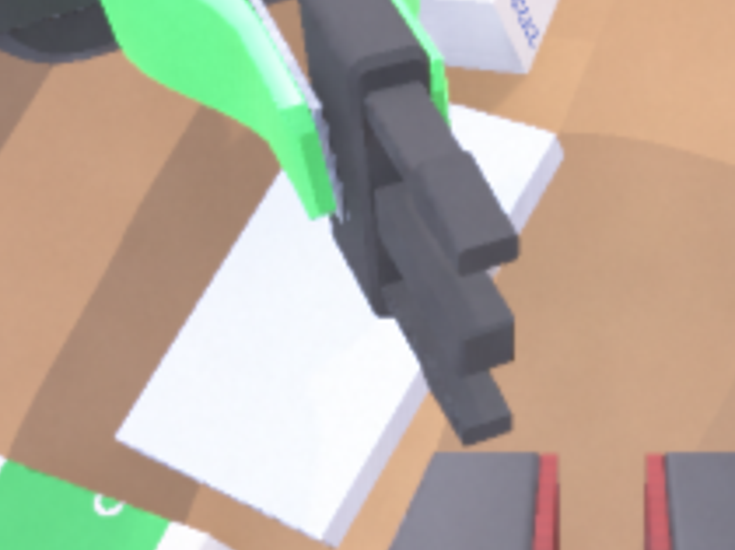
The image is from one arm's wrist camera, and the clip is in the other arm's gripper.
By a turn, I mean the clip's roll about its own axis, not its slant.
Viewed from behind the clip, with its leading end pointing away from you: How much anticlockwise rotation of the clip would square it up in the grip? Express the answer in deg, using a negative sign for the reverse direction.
-5
